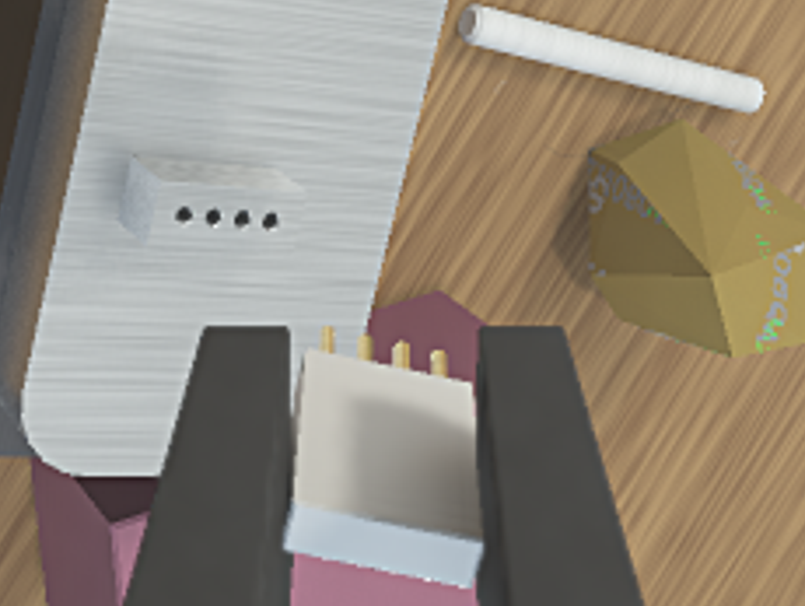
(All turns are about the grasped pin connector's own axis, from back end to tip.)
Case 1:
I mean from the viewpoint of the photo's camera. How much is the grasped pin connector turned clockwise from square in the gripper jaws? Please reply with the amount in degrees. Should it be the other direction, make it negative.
+13
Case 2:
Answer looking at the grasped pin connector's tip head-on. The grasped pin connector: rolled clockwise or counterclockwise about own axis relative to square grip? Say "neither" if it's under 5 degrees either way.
counterclockwise
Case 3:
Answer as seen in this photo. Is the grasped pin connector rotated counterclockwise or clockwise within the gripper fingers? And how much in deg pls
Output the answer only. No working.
clockwise, 13 degrees
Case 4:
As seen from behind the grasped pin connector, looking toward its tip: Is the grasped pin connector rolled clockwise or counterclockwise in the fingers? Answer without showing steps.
clockwise
